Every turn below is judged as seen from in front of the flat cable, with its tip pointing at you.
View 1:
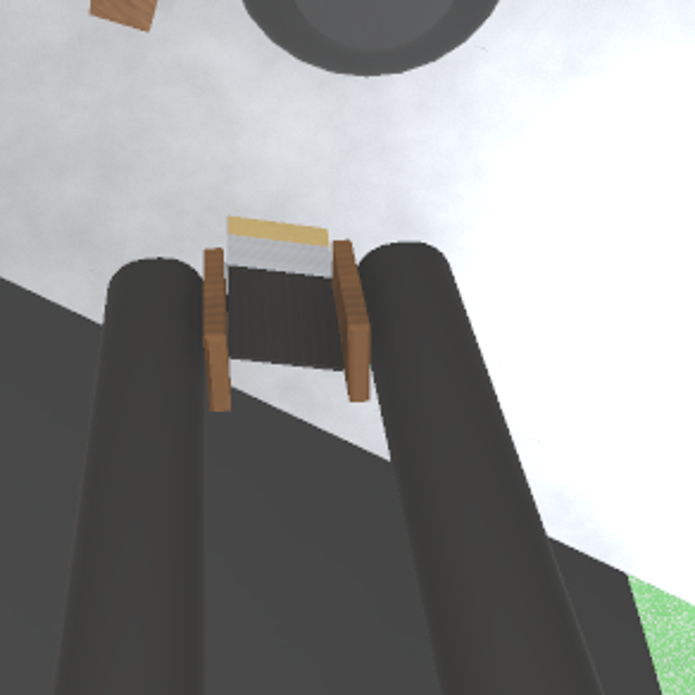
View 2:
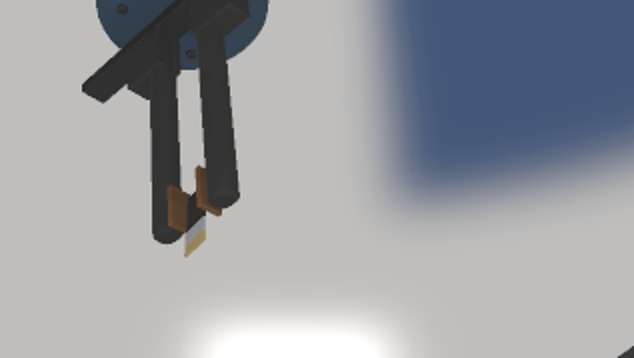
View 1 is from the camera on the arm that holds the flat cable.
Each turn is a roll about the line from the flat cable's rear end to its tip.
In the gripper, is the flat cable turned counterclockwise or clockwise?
Counterclockwise
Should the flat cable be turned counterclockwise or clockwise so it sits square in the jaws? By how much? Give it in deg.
12° clockwise
